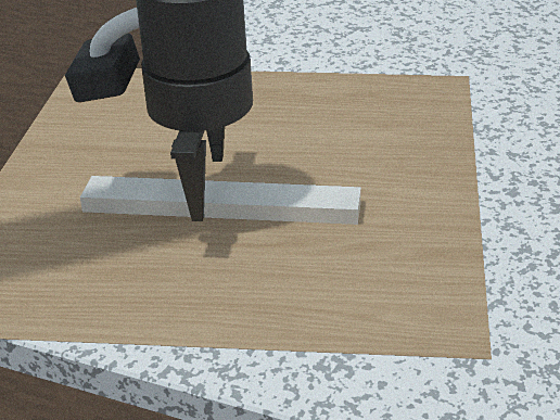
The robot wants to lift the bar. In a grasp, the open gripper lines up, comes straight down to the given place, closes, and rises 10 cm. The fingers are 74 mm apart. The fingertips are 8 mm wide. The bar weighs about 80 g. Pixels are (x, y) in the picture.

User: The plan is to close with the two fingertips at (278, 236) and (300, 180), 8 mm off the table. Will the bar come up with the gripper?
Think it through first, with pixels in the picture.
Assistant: Way in: clear.
The fingers overlap it by 6 mm from their tips.
Width at the pads: 29 mm
Once gripped, the pads press on it head-on.
Weight: about 80 g
Center of mass: (221, 199), 56 mm horizontally from the middle of where it's gripped
The pads can hold that.
Answer: Yes
